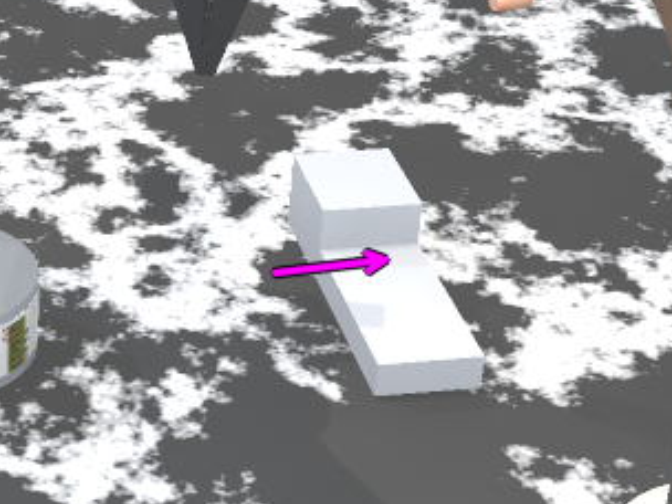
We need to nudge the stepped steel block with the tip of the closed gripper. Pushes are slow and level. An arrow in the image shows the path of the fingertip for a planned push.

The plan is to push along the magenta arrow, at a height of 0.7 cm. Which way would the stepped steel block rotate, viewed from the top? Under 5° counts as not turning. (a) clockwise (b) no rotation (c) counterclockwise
a
